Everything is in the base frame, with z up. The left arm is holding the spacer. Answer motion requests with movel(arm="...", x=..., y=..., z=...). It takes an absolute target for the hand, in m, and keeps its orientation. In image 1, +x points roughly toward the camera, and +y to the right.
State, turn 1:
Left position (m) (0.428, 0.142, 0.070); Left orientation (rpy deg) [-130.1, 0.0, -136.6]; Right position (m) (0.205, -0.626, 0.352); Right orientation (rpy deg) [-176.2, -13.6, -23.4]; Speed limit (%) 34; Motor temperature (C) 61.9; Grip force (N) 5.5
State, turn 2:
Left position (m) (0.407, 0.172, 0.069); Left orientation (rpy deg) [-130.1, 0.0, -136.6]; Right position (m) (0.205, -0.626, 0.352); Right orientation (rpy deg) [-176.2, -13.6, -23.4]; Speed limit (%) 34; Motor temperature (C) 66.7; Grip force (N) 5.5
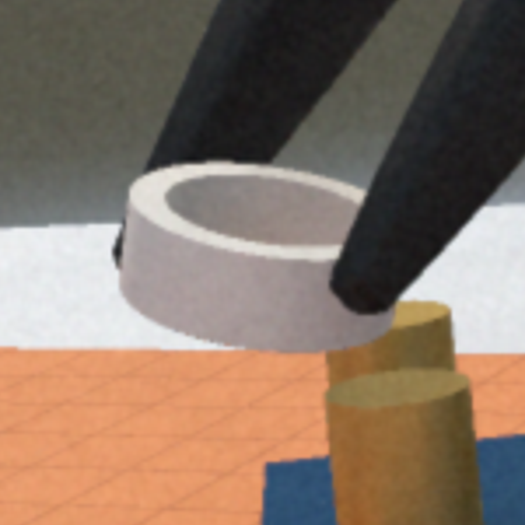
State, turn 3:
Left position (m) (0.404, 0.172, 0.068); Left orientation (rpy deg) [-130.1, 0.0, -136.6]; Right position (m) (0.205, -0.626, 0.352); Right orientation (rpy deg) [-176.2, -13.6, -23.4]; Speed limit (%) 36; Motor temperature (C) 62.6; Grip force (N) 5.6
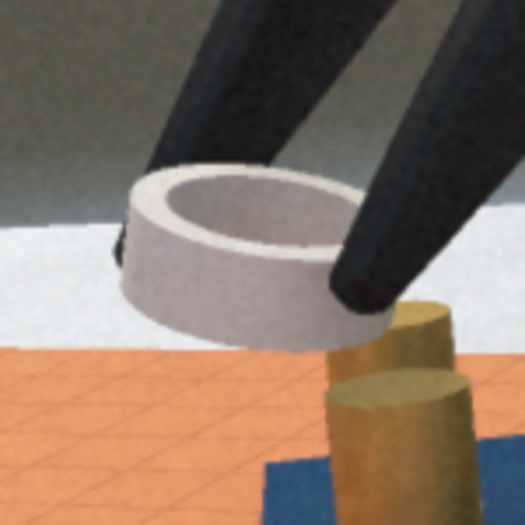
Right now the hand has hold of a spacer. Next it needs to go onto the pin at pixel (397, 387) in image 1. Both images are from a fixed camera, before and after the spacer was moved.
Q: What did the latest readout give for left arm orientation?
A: [-130.1, 0.0, -136.6]
